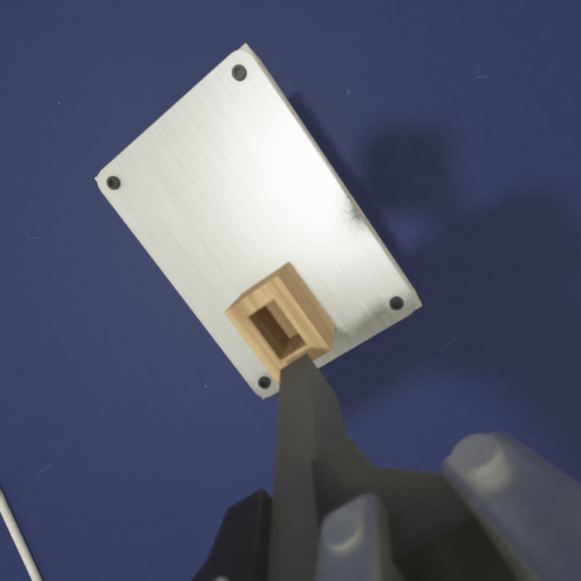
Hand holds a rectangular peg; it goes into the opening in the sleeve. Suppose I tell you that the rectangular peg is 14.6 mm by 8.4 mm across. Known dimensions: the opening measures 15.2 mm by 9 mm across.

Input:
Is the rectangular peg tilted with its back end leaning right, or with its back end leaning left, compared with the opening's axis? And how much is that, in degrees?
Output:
right, 7°
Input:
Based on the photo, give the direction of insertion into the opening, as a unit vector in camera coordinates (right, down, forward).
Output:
[0.15, -0.27, 0.95]
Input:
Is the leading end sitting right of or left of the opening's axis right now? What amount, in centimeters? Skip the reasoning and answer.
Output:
right, 1.26 cm
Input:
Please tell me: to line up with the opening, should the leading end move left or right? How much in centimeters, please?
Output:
left, 1.26 cm
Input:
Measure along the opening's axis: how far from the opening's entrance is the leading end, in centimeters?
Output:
0.45 cm
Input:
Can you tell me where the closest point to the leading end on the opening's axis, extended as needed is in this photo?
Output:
(273, 337)
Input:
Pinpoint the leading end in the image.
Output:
(308, 381)
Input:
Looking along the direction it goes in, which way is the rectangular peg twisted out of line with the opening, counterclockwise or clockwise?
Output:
It's twisted 2° clockwise out of line.
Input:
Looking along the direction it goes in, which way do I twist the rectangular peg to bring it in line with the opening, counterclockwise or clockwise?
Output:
Twist it 2° counterclockwise.
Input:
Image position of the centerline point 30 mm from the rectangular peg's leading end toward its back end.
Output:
(315, 447)
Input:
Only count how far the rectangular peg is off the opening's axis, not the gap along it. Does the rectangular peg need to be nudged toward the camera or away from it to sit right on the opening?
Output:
Toward it
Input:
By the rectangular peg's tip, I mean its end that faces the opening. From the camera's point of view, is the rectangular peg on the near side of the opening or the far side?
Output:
The far side.
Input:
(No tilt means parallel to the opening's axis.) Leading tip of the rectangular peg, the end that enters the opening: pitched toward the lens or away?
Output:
Away
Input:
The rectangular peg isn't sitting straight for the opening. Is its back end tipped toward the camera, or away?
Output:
Toward
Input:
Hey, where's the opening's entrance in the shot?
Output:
(276, 331)
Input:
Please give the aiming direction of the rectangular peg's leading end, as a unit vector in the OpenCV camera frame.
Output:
[0.00, -0.22, 0.98]
